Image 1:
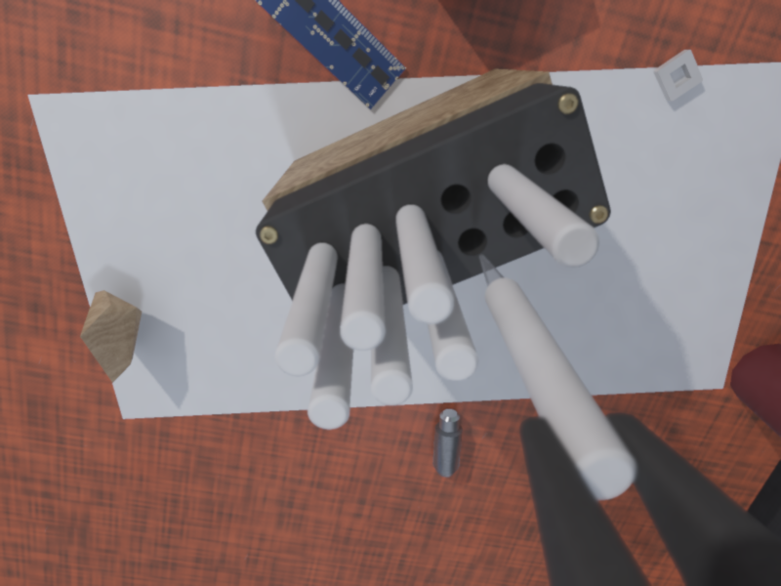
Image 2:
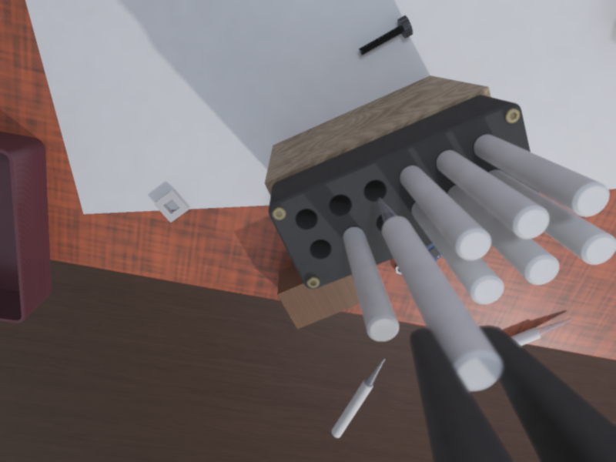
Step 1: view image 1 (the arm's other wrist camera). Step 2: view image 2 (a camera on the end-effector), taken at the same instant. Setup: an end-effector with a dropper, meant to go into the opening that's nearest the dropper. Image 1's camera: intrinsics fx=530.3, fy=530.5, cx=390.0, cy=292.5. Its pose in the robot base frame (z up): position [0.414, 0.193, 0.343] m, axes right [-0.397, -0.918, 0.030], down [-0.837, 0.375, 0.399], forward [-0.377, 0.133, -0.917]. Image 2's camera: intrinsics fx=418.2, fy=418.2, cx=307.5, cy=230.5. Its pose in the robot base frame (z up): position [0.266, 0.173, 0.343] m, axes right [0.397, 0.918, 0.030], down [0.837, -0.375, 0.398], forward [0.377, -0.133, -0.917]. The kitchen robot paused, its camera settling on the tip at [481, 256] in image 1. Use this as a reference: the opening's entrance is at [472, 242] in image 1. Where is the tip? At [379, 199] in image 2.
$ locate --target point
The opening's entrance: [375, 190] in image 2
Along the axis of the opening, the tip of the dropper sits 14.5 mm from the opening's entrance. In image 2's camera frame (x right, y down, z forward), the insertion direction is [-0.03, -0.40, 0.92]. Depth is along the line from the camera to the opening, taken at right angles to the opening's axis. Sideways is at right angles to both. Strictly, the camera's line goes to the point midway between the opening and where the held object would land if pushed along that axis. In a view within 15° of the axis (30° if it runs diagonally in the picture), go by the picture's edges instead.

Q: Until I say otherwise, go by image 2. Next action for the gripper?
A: It's lined up and straight, so push it straight in.
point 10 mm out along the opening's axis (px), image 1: [477, 250]
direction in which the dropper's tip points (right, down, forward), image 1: [-0.03, -0.40, 0.92]
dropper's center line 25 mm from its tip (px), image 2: [390, 219]
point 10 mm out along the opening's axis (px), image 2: [378, 197]
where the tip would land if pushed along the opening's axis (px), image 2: [373, 189]
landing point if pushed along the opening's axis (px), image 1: [474, 243]
